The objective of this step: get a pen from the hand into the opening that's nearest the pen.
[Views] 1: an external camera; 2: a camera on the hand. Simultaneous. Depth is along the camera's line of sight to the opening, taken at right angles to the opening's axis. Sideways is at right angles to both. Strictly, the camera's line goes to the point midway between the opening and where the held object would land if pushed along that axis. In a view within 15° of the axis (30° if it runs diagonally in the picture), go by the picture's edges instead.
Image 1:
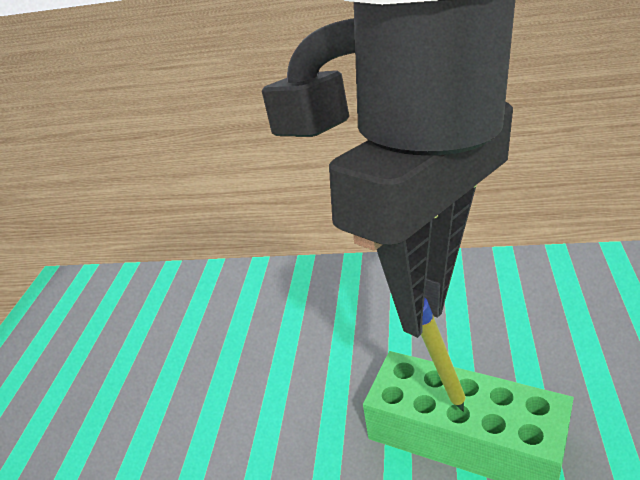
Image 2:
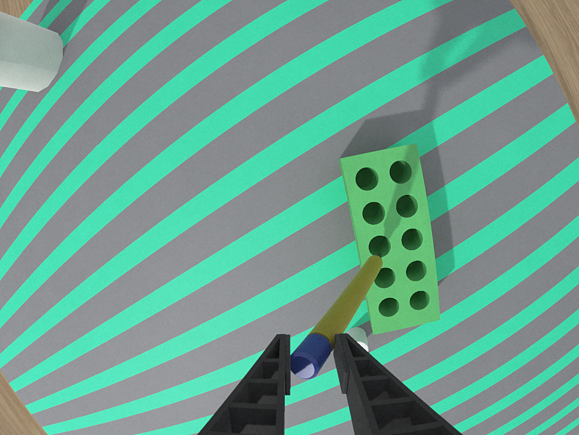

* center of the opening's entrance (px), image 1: (458, 413)
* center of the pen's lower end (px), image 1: (463, 411)
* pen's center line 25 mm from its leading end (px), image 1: (456, 395)
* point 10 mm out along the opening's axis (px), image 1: (458, 404)
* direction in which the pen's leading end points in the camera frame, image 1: [0.34, 0.60, 0.73]
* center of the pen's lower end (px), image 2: (380, 254)
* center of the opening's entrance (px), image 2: (379, 246)
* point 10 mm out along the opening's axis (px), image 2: (381, 250)
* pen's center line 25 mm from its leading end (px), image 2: (373, 264)
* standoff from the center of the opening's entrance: 5.5 mm
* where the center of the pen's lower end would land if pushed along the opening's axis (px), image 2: (379, 251)
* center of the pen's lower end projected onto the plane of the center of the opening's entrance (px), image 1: (463, 416)
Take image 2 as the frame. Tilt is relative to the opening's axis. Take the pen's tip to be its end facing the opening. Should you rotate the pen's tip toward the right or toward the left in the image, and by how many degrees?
Toward the left, 15°
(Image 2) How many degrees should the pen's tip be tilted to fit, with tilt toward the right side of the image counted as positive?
-15°
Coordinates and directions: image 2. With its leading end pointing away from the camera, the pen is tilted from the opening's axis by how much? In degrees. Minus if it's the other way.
10
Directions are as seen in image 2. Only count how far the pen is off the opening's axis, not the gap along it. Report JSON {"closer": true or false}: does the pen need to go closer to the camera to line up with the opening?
{"closer": true}
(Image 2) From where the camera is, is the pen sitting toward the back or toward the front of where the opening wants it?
back
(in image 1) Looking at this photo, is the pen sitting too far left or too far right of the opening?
It's sitting too far right.
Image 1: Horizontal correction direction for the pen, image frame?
left
